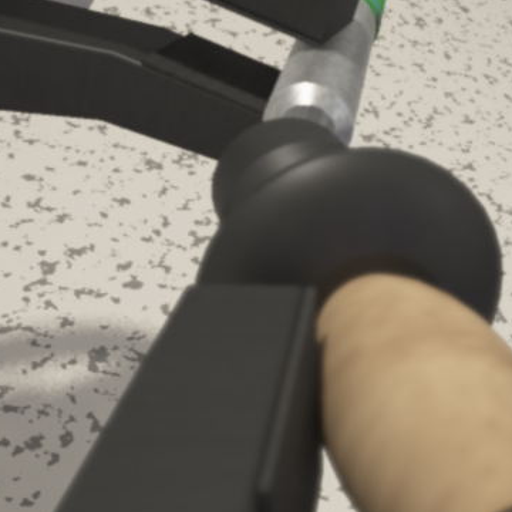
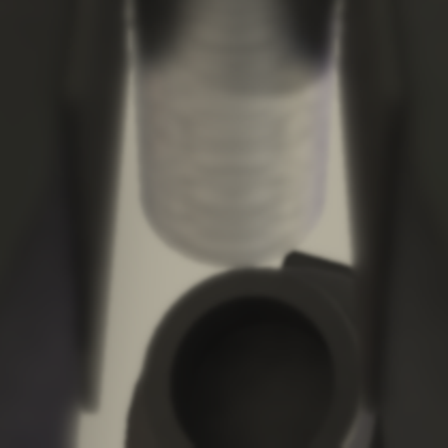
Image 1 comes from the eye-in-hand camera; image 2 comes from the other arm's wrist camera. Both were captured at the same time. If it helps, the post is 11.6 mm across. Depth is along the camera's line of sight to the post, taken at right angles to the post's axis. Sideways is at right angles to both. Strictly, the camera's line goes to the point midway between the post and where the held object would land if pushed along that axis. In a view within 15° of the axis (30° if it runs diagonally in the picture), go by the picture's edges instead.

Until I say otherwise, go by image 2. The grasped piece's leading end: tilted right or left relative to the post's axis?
Left
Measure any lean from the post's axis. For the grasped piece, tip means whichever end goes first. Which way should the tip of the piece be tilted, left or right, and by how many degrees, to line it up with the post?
Right, 7.5 degrees
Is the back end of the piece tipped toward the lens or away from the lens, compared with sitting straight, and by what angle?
Away from the lens, 19.7°
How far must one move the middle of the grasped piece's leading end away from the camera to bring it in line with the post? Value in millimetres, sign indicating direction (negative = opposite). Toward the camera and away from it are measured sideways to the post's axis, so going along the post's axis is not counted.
0
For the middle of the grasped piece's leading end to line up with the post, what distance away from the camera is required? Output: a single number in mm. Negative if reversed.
0
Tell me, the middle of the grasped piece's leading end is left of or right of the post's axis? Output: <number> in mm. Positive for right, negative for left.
1
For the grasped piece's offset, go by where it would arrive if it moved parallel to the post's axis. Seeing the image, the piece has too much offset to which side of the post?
The right
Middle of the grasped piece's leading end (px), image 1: (284, 186)
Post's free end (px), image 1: (306, 132)
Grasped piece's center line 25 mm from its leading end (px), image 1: (347, 287)
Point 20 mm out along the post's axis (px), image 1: (285, 198)
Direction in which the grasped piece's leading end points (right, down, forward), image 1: [-0.38, -0.45, 0.81]
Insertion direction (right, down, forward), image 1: [-0.02, -0.50, 0.87]
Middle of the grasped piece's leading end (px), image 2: (251, 380)
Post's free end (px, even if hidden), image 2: (232, 206)
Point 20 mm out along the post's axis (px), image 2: (231, 374)
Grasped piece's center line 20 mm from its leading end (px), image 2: (282, 425)
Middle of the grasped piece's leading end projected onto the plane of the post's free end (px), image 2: (255, 212)
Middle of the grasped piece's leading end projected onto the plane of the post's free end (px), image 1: (305, 121)
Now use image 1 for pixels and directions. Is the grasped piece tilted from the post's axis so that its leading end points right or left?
Left
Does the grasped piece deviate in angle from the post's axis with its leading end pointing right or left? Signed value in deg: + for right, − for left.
-19.4
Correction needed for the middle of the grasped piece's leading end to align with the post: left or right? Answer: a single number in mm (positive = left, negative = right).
0
